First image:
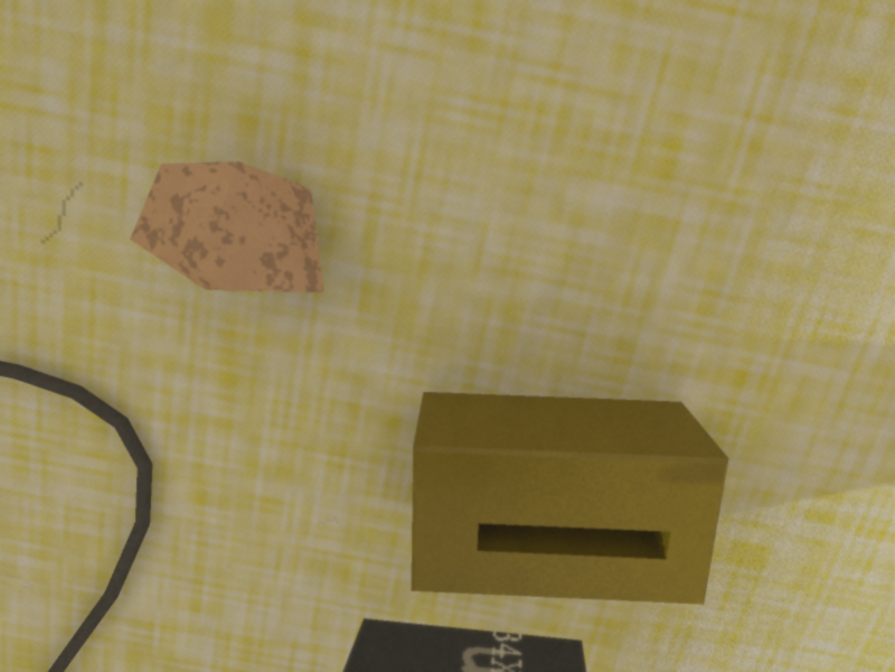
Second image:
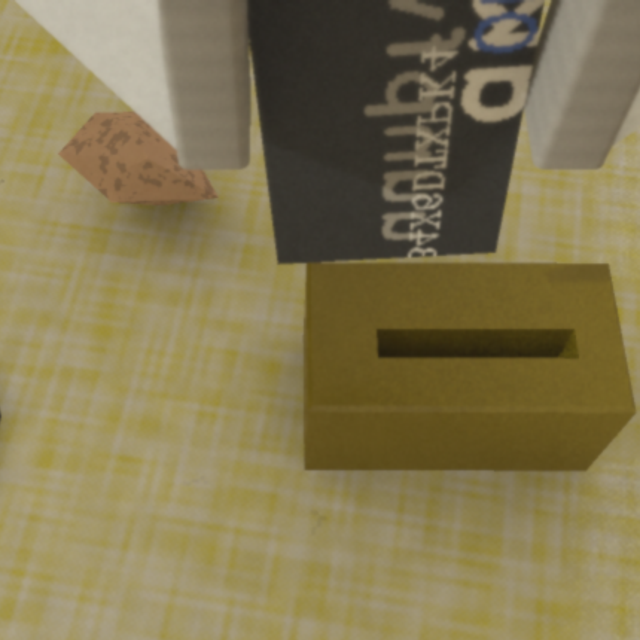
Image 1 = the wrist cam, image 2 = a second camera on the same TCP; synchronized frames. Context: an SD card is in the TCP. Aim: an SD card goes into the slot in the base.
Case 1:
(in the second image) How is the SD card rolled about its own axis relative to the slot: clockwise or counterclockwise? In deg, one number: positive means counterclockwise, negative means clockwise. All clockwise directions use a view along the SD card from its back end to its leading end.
0
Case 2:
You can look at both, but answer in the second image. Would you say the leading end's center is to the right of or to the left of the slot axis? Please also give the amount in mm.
13.6 mm left
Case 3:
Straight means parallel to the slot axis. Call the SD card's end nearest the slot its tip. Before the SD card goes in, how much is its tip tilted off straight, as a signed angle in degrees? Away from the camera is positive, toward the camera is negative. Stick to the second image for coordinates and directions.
-4°
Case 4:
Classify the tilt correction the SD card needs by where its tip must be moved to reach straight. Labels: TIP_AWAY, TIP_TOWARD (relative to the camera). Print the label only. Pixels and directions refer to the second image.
TIP_AWAY
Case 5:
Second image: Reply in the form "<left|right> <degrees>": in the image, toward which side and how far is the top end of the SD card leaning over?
left 6
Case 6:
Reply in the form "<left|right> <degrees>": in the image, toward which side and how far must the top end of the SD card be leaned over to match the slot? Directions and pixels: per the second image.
right 6
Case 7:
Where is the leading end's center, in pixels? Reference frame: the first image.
[470, 636]
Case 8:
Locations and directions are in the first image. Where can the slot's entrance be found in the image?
[572, 541]
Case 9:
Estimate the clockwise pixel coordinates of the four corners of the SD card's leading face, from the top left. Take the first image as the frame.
[364, 617], [581, 638], [580, 656], [363, 633]
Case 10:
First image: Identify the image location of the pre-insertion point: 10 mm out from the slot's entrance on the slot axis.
[585, 589]
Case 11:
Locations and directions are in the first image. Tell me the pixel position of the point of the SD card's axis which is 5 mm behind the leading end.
[466, 667]
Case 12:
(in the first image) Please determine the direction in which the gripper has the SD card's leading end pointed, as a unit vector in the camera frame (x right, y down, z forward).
[0.11, -0.18, 0.98]
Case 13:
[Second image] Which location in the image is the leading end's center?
[385, 253]
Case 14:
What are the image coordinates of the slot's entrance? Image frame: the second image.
[477, 343]
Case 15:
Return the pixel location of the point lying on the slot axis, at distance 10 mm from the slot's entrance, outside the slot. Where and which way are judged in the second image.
[494, 300]
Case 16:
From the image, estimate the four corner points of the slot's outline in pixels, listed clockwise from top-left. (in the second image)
[376, 328], [574, 329], [579, 358], [377, 357]
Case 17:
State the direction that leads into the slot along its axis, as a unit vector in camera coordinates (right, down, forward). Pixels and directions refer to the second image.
[0.00, 0.41, 0.91]
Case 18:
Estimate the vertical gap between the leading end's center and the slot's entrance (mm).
19.0
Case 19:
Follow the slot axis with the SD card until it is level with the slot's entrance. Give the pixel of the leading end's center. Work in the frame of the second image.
[369, 341]
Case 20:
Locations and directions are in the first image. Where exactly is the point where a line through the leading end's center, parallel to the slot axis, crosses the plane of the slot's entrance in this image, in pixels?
[470, 535]
